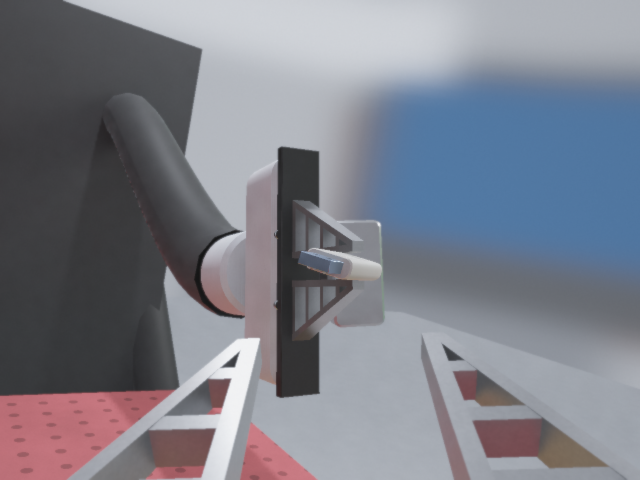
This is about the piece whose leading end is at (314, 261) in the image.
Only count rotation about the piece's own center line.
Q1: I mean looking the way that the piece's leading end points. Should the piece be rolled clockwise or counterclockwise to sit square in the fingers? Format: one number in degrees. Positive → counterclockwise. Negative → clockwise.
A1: -18
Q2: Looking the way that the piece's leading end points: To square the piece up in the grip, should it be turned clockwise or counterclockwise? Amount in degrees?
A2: 18° clockwise
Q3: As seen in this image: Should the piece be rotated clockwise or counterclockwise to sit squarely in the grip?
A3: counterclockwise
